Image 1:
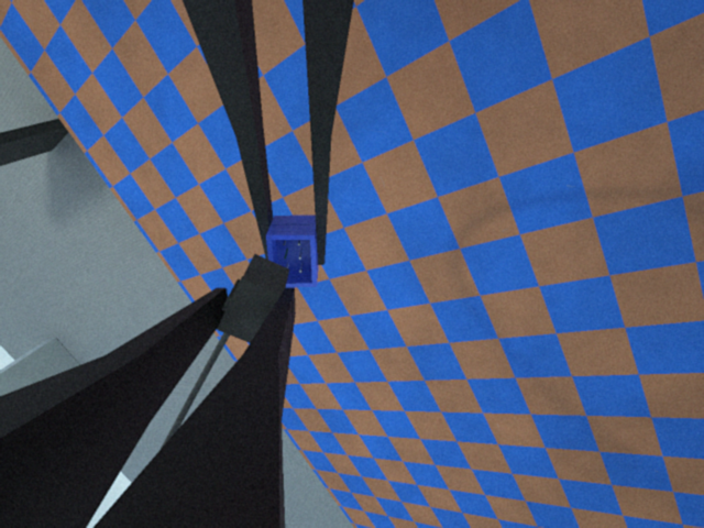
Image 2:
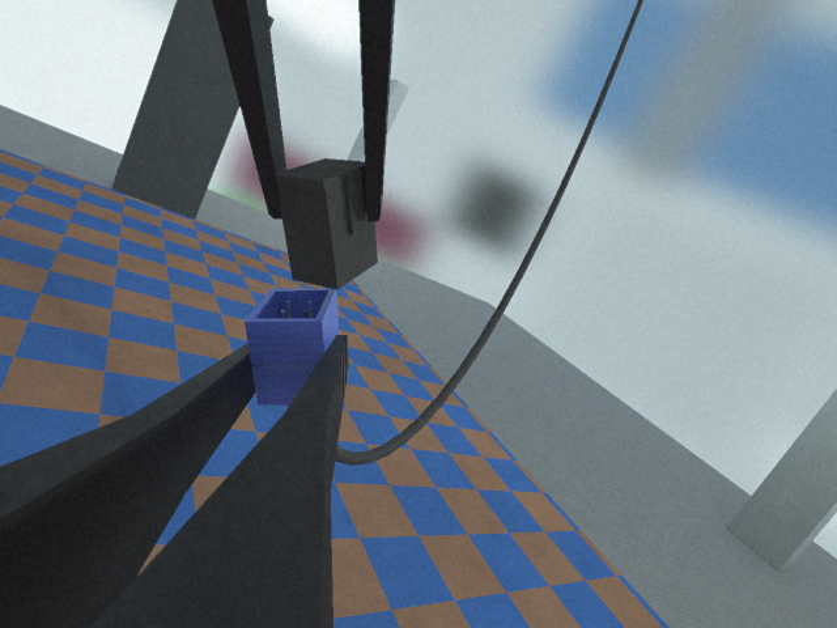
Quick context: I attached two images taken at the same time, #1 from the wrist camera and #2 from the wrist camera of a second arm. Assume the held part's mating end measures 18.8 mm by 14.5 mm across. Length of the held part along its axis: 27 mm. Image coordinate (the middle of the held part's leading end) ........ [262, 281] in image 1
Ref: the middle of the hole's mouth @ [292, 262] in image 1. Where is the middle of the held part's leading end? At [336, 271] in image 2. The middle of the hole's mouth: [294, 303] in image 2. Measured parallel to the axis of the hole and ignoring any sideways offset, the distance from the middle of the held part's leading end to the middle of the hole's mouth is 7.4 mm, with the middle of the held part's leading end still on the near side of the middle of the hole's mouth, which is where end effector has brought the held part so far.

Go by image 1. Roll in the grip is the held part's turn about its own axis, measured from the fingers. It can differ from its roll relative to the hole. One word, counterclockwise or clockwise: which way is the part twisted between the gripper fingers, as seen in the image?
clockwise
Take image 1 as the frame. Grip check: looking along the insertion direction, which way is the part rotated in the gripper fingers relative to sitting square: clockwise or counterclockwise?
Clockwise
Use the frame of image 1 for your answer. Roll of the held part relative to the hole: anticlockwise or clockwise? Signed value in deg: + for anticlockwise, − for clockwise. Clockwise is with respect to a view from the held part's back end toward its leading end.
-28
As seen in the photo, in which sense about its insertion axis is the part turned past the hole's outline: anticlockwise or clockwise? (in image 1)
clockwise
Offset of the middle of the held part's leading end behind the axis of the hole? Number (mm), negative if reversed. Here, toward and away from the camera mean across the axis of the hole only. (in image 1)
7.9
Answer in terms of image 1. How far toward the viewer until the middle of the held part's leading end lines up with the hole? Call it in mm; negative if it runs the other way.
7.9
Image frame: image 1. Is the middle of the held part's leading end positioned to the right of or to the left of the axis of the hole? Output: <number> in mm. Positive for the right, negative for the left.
-9.1
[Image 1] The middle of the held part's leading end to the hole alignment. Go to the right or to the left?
Right
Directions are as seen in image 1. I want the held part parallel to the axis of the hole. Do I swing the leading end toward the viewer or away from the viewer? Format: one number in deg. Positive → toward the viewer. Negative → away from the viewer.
6
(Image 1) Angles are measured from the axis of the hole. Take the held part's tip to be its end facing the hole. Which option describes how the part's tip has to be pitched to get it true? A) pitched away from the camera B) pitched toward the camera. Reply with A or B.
B
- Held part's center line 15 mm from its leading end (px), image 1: [256, 297]
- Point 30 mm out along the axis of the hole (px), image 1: [283, 301]
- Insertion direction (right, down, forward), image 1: [-0.04, -0.44, 0.90]
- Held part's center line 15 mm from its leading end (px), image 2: [330, 217]
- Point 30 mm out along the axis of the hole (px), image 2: [281, 188]
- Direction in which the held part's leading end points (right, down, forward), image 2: [0.03, 0.87, 0.49]
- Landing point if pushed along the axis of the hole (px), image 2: [338, 297]
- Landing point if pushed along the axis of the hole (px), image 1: [265, 272]
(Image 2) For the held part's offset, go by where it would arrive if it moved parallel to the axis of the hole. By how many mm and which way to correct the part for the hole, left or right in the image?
11.9 mm left
